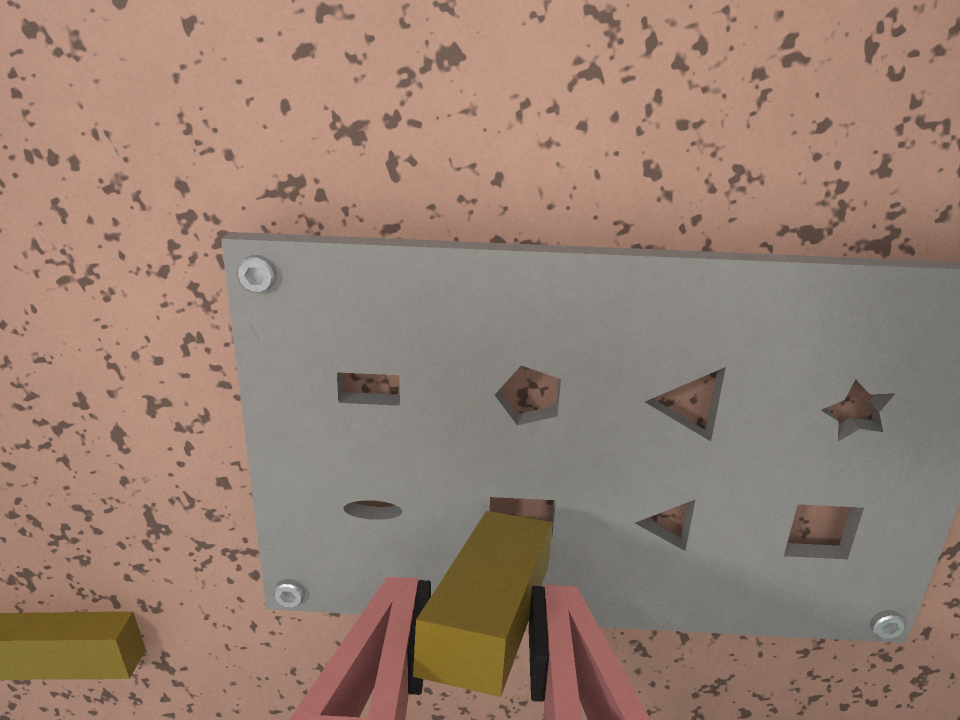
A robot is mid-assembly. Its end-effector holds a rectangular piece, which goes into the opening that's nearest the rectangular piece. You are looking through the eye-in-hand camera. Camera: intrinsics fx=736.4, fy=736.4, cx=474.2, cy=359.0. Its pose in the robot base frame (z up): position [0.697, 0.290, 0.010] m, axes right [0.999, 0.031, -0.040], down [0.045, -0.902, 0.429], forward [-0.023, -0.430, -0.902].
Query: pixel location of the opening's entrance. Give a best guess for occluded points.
(521, 517)
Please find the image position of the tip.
(517, 538)
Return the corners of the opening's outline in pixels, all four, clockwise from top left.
(490, 497), (555, 500), (552, 537), (488, 534)
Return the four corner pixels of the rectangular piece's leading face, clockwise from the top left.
(486, 510), (552, 522), (548, 566), (482, 554)
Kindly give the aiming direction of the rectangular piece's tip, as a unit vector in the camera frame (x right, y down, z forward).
[0.26, -0.19, 0.95]
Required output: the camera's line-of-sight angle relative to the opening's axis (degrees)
38°
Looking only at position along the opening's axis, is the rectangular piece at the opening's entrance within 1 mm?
No
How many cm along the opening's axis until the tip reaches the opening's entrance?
1.0 cm
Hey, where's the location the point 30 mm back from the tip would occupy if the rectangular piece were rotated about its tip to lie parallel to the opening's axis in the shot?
(519, 676)
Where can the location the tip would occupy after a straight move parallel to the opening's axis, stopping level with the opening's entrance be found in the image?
(516, 504)
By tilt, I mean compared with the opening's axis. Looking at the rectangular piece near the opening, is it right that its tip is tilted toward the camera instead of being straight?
No
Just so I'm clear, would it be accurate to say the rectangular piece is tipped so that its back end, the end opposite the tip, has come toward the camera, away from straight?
Yes
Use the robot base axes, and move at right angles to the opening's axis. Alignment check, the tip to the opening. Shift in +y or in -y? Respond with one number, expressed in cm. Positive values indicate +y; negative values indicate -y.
-0.3
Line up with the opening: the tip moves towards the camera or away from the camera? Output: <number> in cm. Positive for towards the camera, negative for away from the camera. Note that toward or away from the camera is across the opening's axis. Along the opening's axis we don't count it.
-0.3
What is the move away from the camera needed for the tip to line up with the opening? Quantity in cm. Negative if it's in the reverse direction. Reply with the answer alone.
0.3
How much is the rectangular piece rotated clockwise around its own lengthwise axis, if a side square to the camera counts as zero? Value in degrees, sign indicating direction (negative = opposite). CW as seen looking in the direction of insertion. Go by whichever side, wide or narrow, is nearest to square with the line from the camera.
-20
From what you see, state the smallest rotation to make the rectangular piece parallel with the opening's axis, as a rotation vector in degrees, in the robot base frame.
[14, 13, 0]
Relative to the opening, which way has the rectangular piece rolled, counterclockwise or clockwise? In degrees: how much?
0°
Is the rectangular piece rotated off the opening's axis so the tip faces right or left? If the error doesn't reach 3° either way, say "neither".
Right
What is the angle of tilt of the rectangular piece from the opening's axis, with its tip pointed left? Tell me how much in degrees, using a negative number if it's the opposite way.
-12
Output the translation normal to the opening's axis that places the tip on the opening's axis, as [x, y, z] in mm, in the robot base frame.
[1.1, -3.0, 0.0]
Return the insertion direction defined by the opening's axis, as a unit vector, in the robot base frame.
[0.00, 0.00, -1.00]
